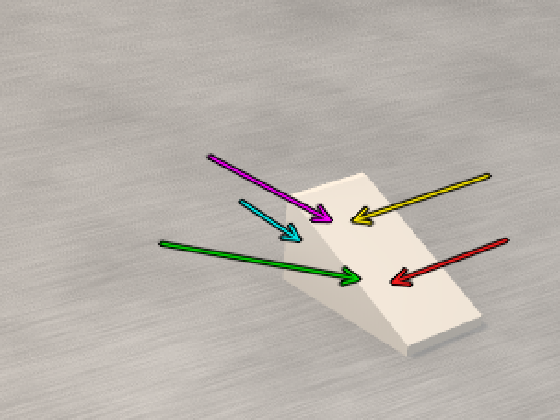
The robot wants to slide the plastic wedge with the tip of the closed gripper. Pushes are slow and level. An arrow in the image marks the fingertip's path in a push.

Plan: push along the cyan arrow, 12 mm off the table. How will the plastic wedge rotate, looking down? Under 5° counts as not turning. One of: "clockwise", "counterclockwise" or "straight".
counterclockwise

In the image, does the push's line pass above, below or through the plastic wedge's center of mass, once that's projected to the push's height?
Below it

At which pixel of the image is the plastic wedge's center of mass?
(365, 263)

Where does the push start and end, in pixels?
From (241, 201) to (298, 239)
